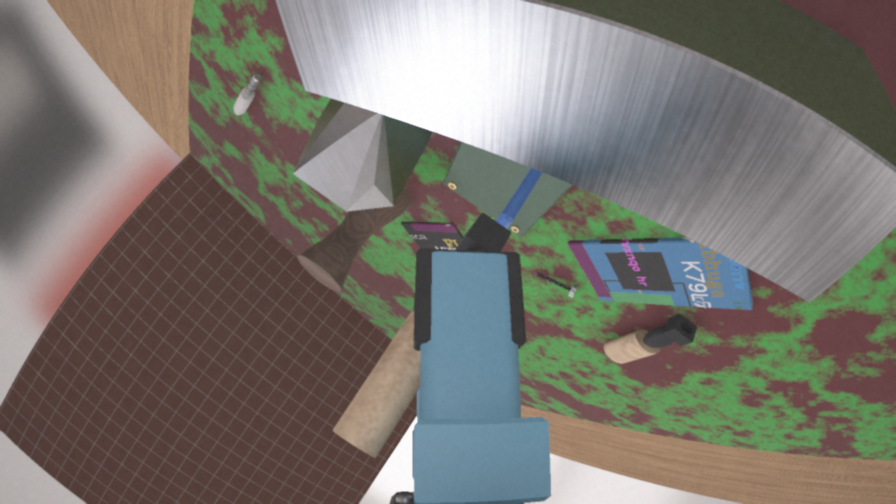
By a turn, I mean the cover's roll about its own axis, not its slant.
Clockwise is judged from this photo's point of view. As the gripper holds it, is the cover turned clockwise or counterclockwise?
Clockwise
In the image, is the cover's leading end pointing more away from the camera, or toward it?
Away
